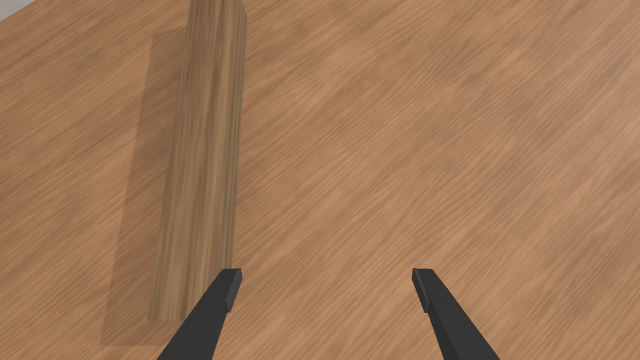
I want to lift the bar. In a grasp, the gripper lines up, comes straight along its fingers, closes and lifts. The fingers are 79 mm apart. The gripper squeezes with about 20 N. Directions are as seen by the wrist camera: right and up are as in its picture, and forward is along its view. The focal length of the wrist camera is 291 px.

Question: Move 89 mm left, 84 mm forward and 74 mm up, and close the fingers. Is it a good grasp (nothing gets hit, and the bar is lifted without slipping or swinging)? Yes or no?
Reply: Yes

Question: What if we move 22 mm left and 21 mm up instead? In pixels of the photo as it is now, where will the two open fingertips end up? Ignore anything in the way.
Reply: (194, 228) and (363, 227)

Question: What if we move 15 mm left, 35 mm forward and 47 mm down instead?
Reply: (232, 333) and (366, 334)

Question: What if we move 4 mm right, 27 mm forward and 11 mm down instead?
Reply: (262, 277) and (404, 277)

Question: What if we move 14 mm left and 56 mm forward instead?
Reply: (243, 245) and (363, 245)

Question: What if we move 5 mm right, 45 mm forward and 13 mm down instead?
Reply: (269, 270) and (397, 270)

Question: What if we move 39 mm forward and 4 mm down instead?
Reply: (259, 259) and (391, 259)

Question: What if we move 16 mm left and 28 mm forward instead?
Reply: (227, 257) and (368, 257)
